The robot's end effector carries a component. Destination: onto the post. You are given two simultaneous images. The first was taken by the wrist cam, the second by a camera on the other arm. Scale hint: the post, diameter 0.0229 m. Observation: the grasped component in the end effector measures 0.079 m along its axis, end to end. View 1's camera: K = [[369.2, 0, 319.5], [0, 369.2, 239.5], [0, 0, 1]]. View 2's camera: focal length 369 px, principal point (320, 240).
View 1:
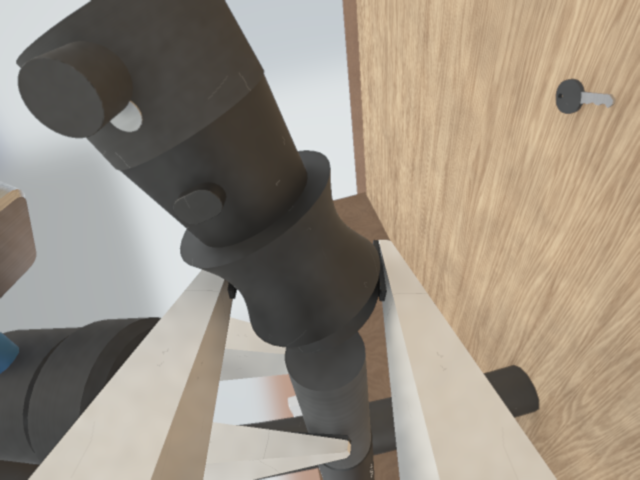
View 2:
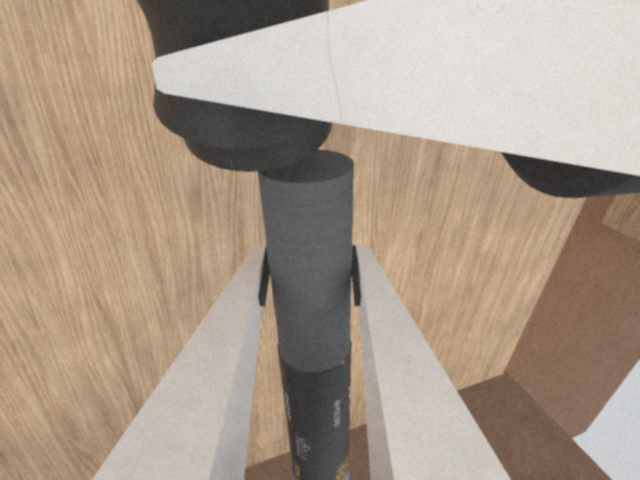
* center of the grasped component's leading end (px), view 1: (324, 301)
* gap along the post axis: 1.0 cm
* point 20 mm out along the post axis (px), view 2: (301, 72)
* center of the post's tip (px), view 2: (305, 164)
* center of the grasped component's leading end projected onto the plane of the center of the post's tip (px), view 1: (328, 322)
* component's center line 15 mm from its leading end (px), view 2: (247, 55)
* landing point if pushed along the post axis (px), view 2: (263, 165)
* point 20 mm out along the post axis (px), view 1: (315, 307)
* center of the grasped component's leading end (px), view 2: (258, 123)
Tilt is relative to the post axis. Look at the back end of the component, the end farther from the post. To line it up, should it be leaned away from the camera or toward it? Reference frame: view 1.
Toward it
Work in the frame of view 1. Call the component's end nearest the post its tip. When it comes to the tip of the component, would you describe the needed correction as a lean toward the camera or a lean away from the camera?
Away
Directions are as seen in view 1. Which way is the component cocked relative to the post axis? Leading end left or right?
right
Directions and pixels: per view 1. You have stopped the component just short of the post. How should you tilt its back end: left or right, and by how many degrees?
Right, 19°
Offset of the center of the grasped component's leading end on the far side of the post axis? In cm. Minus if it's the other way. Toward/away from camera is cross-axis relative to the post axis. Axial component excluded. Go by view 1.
1.0
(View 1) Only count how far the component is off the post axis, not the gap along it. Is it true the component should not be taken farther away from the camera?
Yes
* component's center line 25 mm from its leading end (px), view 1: (280, 240)
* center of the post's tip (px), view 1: (324, 351)
